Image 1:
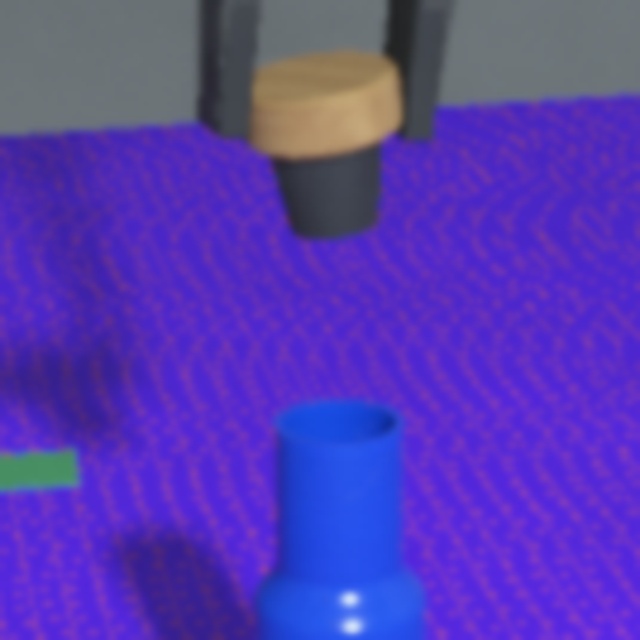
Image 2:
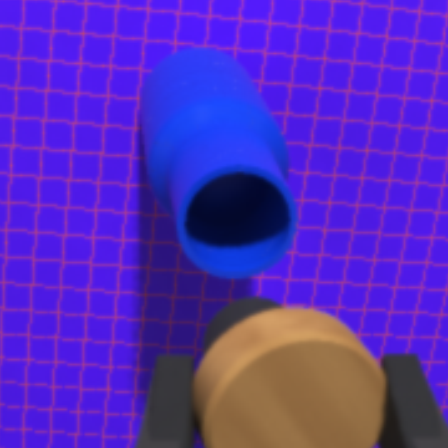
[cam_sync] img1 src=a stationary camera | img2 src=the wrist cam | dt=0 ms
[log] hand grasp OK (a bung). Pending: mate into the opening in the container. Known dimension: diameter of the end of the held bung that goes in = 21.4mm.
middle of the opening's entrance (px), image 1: [338, 421]
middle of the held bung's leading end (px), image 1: [334, 223]
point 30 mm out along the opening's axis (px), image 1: [337, 271]
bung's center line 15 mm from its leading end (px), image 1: [325, 148]
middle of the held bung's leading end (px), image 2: [250, 341]
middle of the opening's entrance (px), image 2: [237, 222]
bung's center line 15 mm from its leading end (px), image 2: [274, 380]
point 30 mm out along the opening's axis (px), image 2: [258, 283]
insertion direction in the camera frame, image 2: [-0.11, -0.33, 0.94]
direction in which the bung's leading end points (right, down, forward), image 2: [-0.24, -0.29, 0.92]
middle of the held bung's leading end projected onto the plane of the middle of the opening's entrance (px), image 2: [226, 260]
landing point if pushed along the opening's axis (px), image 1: [336, 405]
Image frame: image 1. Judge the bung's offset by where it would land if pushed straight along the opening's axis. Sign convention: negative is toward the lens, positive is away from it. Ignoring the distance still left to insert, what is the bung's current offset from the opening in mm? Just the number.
9
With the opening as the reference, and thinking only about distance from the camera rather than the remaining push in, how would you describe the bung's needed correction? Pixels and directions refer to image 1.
Closer to the camera
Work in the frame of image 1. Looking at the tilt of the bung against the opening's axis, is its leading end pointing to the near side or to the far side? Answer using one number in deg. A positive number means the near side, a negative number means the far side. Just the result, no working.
-4.0
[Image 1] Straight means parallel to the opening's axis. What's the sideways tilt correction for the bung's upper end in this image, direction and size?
Right, 6.8°
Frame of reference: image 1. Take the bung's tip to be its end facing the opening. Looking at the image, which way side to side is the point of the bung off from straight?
Right
